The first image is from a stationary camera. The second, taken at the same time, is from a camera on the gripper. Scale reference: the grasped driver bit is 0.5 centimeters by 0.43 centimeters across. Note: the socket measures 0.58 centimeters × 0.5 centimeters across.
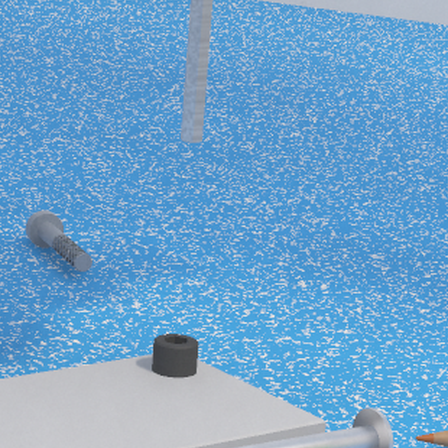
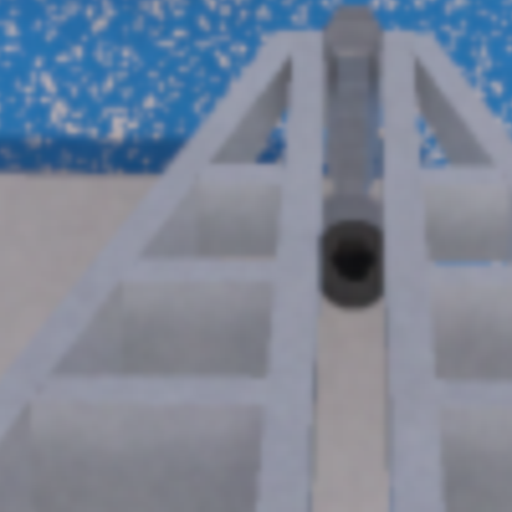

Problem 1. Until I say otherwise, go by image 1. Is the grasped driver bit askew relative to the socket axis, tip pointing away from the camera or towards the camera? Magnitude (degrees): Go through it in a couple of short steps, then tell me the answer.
If it were straight, the grasped driver bit would be seen about 77° from end-on
It's seen about 77° from end-on
Its tail end leans 77 - 77 = 0°
Answer: 0°
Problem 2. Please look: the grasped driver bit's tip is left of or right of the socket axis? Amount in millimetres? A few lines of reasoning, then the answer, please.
Tip at (191, 140), socket at (176, 340)
Gap along the axis ≈ 44.7 mm
Pushed straight in, it lands at (177, 340)
Its miss has a component of 0.7 px right
Scale that way ≈ 4.6 px/mm
Offset = 0.7 / 4.6 = 0.2 mm
Answer: Right, 0.2 mm
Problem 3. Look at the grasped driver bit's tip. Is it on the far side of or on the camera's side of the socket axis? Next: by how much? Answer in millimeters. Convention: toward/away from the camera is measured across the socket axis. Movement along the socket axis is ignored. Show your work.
Tip at (191, 140), socket at (176, 340)
Gap along the axis ≈ 44.7 mm
Pushed straight in, it lands at (177, 340)
Its miss has a component of 0.3 px towards the camera
Scale that way ≈ 1.39 px/mm
Offset = 0.3 / 1.39 = 0.2 mm
Answer: Camera's side, 0.2 mm
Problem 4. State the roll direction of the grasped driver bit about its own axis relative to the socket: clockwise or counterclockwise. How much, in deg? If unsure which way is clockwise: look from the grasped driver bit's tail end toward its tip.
Hard to tell from this view: probably between 4° clockwise and 25° counterclockwise. A closer look or another angle would help.
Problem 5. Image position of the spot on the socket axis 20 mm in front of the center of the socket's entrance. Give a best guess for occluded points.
(182, 252)
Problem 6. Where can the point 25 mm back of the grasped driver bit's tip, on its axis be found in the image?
(199, 24)
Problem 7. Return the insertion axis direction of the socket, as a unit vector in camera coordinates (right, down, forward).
[-0.10, 0.95, 0.29]
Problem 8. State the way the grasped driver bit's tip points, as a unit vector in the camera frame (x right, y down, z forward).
[-0.10, 0.95, 0.29]
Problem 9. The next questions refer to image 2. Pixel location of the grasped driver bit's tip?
(352, 177)
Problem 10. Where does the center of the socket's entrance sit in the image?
(353, 259)
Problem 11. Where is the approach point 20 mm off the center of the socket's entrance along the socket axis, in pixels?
(353, 224)
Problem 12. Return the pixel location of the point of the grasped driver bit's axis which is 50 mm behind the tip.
(353, 37)
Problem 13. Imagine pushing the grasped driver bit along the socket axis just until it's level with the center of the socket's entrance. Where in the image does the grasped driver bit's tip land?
(353, 261)
